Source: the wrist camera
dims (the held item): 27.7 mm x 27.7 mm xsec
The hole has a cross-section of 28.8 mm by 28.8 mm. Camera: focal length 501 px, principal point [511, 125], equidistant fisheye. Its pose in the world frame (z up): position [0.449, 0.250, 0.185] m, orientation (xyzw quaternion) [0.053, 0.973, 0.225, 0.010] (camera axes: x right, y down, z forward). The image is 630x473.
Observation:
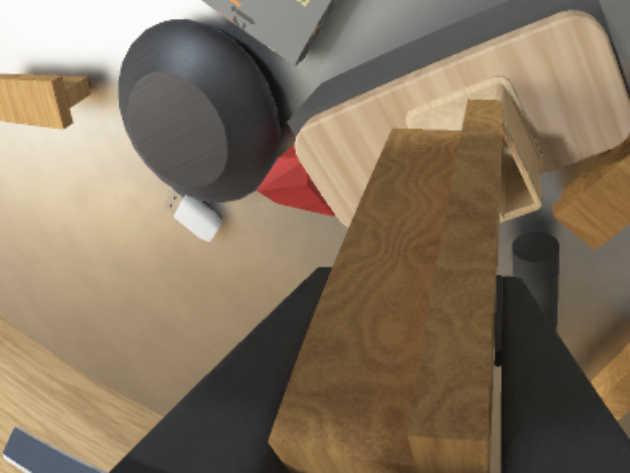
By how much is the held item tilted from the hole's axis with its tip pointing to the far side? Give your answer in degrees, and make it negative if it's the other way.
-2

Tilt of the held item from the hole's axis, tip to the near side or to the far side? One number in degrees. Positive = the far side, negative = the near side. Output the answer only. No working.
-2

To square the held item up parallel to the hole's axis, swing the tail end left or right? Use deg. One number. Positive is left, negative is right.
0

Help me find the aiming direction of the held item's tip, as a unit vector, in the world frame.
[-0.01, -0.02, -1.00]

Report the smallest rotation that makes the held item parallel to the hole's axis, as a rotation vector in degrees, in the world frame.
[1, -1, 0]

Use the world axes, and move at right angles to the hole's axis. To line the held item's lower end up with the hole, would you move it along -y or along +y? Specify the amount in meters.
+y, 0.018 m

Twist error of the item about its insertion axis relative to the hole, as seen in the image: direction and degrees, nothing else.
clockwise 24°

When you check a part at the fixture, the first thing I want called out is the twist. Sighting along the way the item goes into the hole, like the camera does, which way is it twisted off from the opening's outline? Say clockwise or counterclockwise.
clockwise

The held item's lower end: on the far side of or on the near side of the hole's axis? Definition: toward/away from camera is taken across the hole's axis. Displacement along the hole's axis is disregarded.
Near side

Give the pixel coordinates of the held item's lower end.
[447, 148]

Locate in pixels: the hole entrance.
[470, 183]

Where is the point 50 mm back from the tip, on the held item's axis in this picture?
[414, 294]

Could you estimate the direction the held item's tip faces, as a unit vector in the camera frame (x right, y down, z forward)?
[0.01, -0.46, 0.89]

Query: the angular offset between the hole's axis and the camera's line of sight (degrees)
33°

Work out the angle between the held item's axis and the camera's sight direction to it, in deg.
31°

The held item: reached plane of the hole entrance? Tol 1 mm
No

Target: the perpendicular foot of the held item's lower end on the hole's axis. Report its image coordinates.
[468, 205]

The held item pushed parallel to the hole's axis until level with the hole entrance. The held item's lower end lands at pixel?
[451, 128]
